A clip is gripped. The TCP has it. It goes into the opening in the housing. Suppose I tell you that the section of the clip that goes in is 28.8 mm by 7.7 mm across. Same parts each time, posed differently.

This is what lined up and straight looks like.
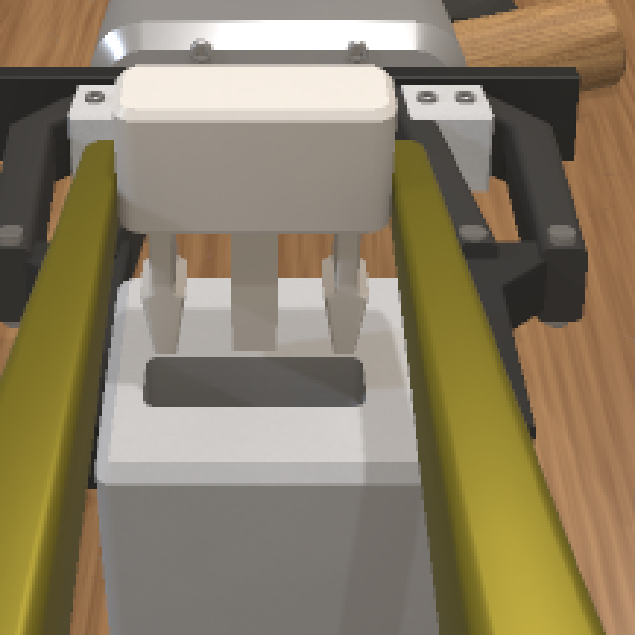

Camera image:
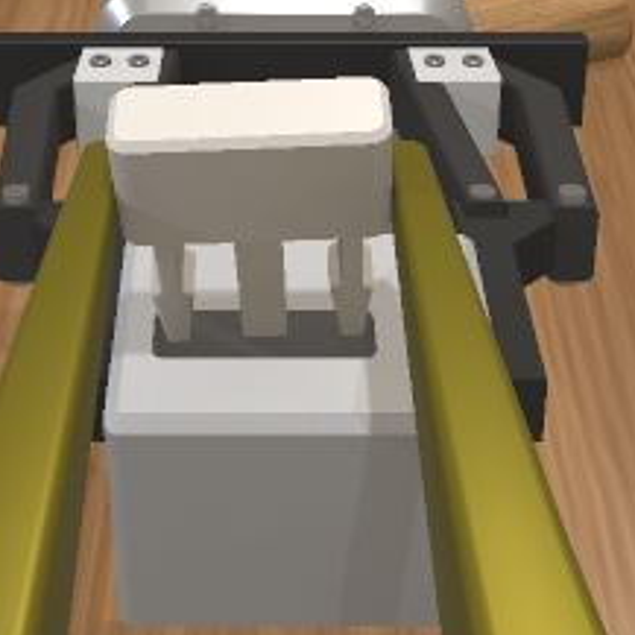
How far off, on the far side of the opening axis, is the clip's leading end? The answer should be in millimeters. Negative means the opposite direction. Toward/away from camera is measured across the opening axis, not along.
2.2

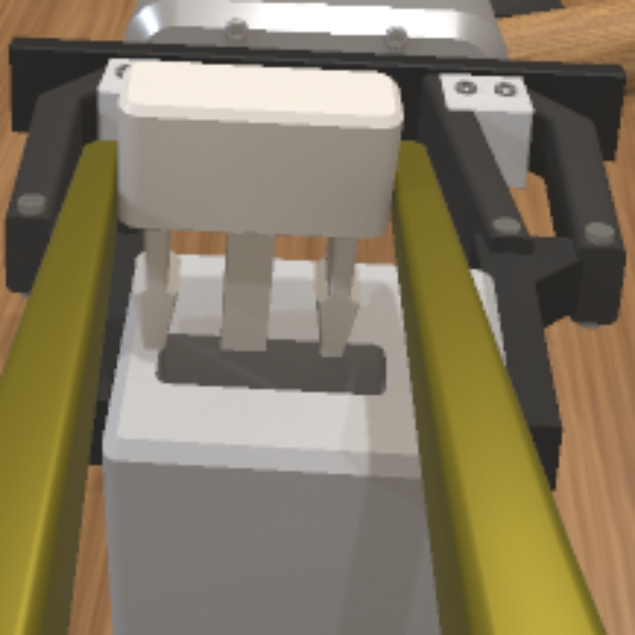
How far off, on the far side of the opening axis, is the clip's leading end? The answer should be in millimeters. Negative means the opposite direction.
3.3

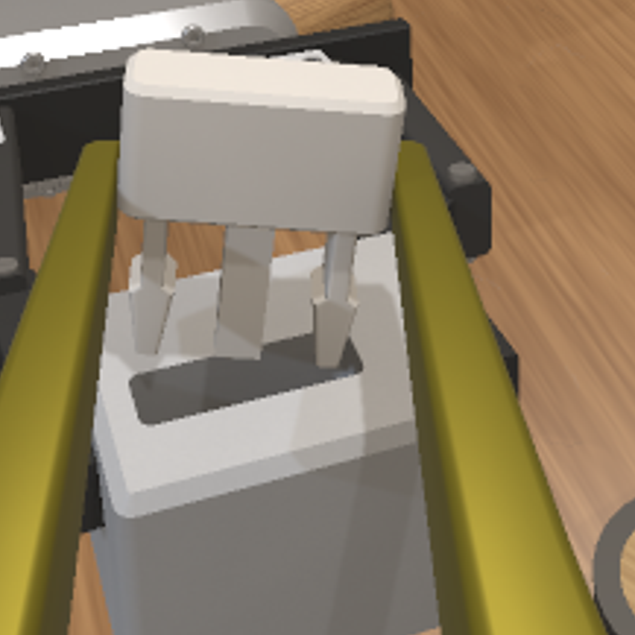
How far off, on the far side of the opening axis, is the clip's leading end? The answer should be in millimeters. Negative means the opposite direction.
3.4

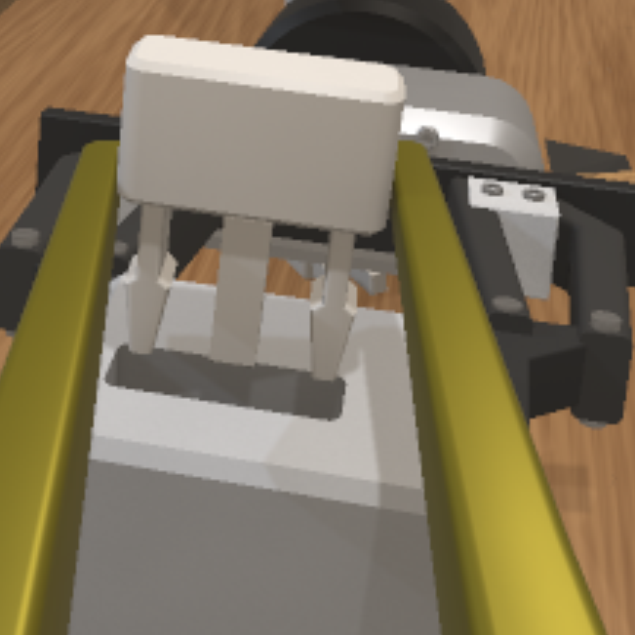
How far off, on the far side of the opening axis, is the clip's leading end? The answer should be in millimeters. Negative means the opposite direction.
3.6

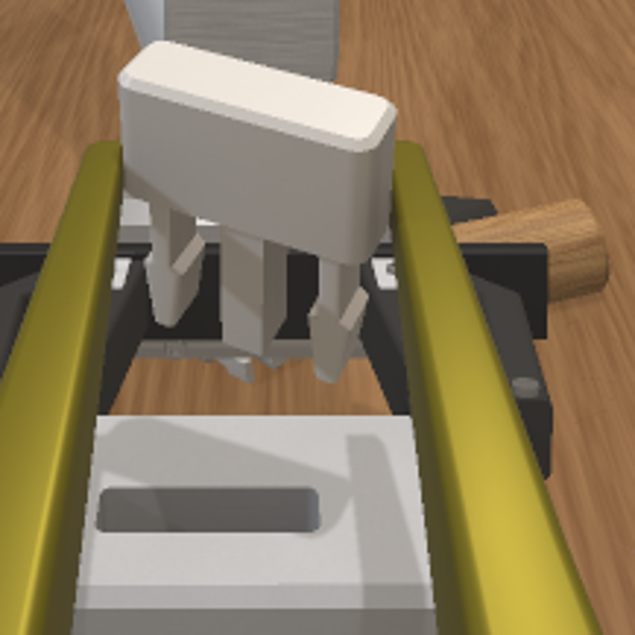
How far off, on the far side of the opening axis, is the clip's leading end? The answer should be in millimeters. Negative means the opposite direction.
4.4

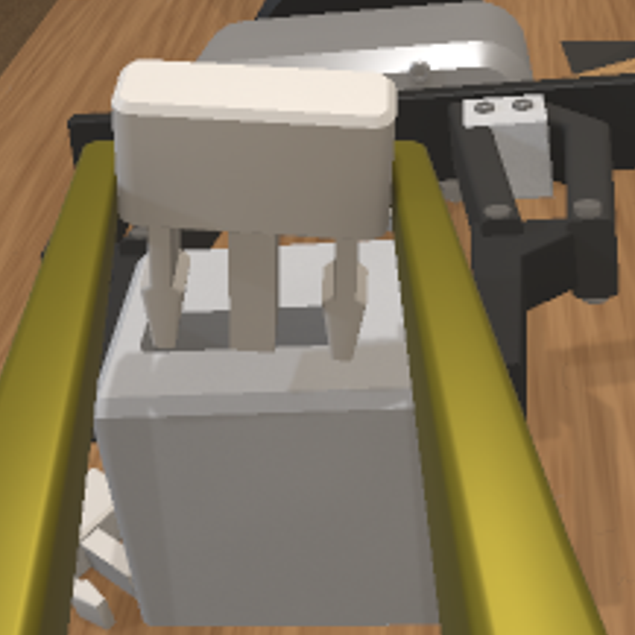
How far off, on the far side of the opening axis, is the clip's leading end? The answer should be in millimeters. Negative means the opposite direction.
-12.3

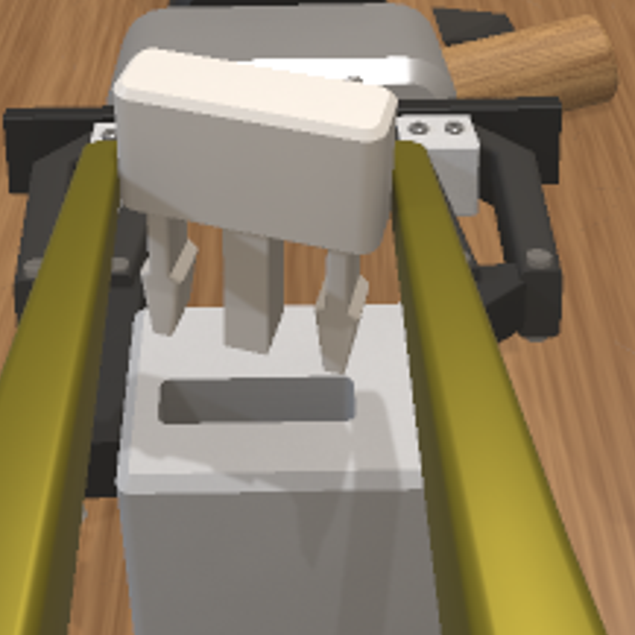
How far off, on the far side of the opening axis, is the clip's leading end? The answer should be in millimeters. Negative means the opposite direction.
-13.7
